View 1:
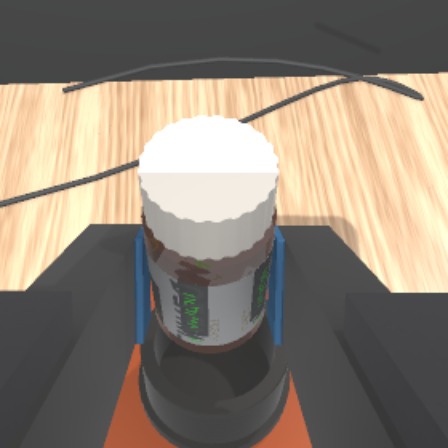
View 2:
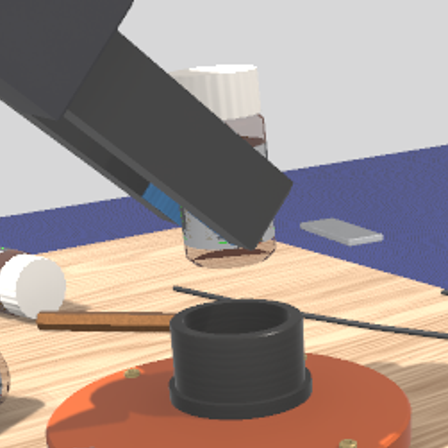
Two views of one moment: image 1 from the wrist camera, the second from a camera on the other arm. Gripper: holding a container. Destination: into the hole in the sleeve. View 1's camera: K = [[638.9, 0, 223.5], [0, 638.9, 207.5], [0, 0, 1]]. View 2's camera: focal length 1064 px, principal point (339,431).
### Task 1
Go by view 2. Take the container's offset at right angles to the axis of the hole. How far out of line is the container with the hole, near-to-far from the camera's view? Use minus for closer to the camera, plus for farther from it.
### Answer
+2 mm
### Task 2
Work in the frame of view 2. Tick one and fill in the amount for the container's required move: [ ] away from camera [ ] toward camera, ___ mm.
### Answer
Toward camera, 2 mm
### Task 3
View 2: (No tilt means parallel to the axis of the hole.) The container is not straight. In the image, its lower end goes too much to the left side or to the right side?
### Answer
right
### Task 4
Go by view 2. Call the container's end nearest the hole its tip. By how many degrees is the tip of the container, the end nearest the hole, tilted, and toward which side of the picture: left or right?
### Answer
2° to the right
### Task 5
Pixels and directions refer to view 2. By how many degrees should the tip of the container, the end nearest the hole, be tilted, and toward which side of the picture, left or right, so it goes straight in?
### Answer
2° to the left
